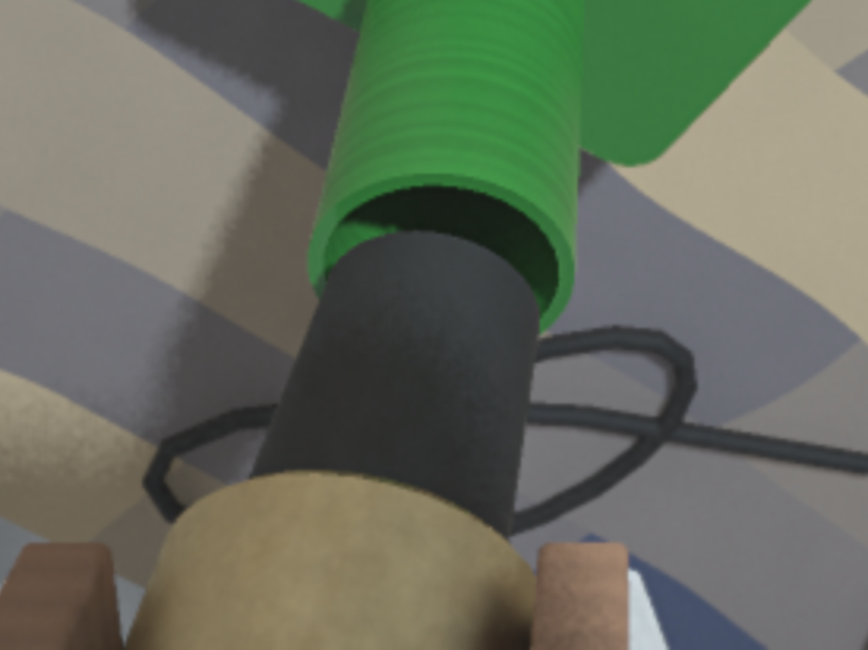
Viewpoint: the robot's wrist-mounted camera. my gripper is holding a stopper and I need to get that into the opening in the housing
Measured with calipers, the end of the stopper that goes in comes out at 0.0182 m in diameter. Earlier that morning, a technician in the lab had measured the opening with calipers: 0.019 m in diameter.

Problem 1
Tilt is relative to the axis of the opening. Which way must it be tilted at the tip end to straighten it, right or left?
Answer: left
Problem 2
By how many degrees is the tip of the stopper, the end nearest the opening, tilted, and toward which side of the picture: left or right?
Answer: 6° to the right
